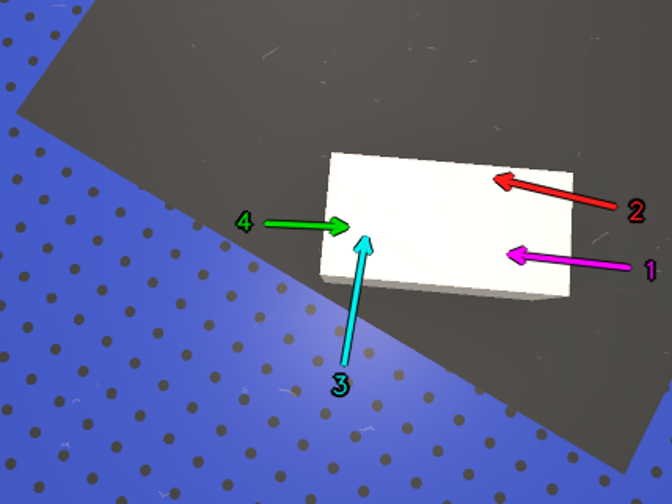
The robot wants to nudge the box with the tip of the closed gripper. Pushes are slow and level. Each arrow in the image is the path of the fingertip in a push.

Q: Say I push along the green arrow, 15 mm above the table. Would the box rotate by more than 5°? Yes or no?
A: No
